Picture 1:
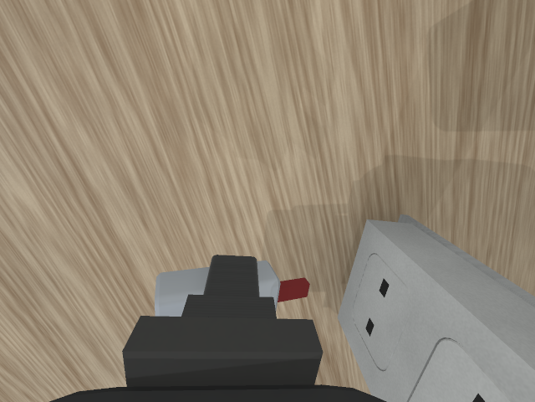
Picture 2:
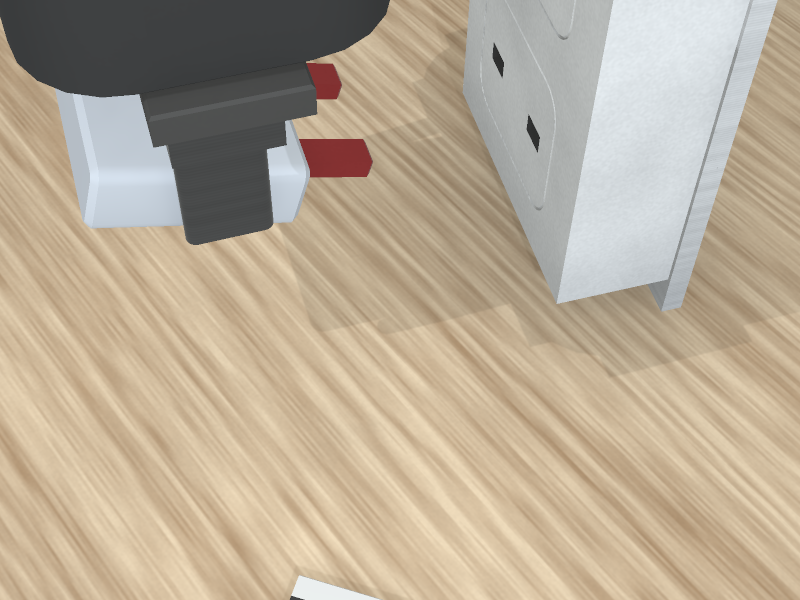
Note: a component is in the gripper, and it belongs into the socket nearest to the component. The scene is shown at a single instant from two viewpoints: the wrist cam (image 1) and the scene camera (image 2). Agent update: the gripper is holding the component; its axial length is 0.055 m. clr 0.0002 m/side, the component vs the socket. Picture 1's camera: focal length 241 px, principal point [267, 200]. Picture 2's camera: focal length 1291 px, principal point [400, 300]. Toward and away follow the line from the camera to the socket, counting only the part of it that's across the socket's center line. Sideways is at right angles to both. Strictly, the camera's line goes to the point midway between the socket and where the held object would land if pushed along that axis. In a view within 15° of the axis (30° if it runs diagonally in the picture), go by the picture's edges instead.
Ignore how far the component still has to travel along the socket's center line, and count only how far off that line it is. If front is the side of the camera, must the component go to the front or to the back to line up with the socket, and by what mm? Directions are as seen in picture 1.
To the back, 2 mm.

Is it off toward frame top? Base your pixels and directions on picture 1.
No

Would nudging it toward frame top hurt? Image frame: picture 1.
No

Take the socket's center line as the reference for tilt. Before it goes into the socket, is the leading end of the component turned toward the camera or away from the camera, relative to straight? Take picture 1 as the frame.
away

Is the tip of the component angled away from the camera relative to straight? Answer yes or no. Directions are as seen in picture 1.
yes

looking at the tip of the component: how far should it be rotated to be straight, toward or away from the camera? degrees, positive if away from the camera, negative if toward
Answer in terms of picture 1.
-11°

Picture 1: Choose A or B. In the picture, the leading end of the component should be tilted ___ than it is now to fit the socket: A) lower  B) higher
A

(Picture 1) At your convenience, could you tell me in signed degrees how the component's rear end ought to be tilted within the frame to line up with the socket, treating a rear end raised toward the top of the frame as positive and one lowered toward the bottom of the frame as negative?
+12°

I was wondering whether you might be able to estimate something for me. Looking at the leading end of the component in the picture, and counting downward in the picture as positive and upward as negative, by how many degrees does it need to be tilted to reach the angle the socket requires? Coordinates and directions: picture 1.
+12°
